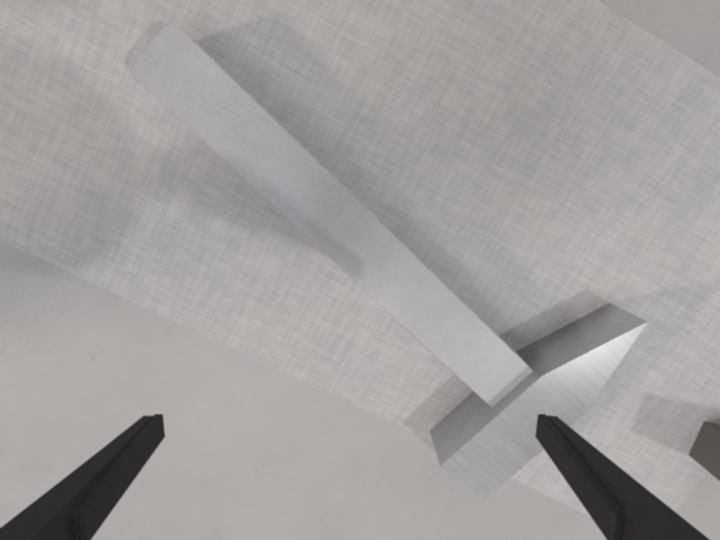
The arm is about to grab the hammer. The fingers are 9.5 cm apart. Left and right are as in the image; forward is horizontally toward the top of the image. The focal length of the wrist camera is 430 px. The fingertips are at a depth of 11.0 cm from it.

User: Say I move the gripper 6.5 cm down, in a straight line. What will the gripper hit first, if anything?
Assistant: Nothing
